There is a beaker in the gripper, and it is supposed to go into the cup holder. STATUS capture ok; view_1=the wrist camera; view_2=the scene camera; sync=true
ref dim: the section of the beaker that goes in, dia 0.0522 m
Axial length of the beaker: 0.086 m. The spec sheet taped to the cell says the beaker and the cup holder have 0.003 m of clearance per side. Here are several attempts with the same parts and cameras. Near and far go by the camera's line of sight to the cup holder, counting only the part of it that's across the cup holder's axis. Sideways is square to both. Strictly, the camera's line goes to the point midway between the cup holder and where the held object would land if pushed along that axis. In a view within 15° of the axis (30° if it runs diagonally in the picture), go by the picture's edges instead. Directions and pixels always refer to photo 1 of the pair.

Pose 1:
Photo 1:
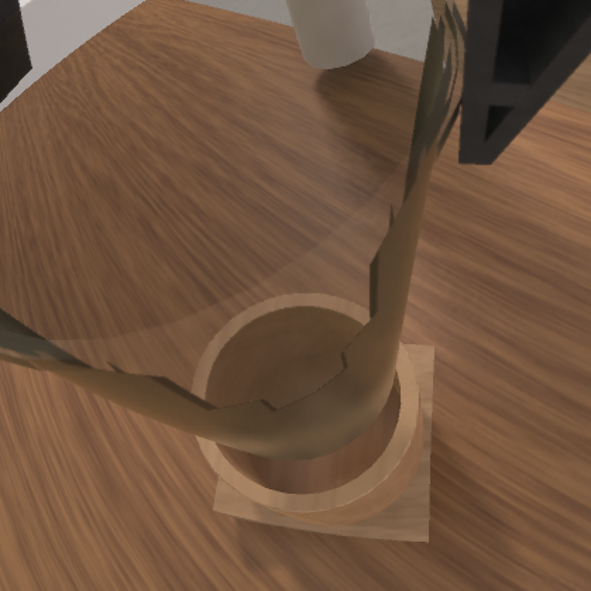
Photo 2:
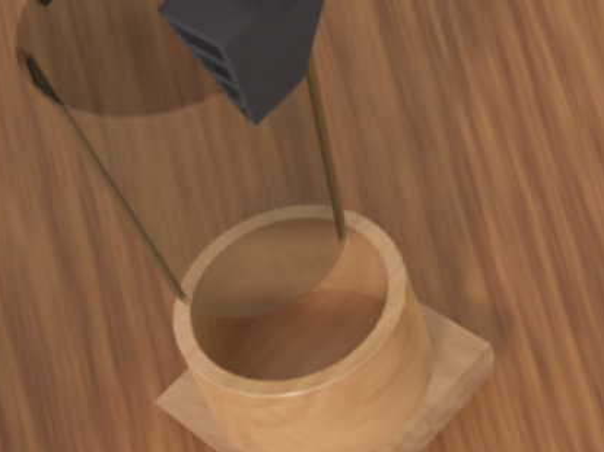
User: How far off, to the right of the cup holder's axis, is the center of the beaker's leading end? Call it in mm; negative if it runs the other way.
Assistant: 3.7
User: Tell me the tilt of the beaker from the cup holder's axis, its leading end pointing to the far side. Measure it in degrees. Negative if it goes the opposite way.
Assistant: 3
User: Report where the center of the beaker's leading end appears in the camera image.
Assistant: (289, 355)

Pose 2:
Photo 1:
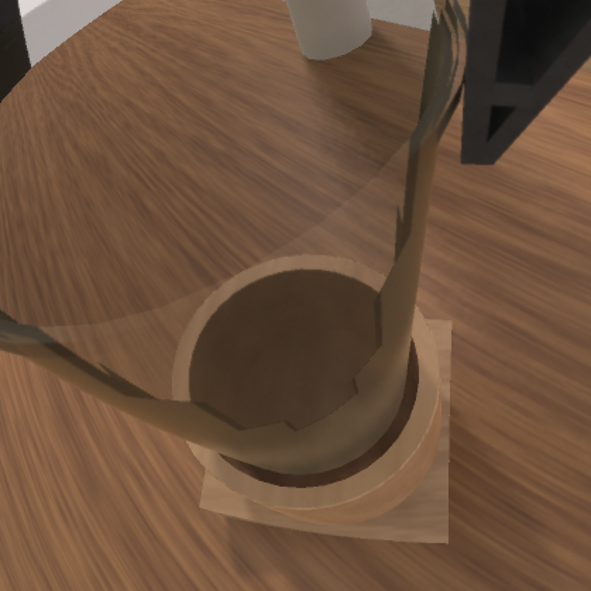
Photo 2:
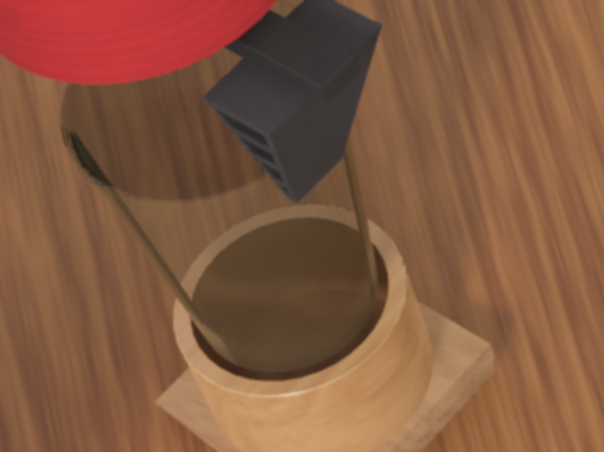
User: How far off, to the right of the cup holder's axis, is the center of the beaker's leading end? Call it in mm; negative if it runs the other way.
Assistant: 0.0
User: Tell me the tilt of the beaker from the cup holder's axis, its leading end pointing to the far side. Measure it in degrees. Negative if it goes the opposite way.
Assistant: 0
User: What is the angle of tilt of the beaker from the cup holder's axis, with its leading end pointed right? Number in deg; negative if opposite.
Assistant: 0
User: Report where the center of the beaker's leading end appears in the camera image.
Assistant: (298, 368)
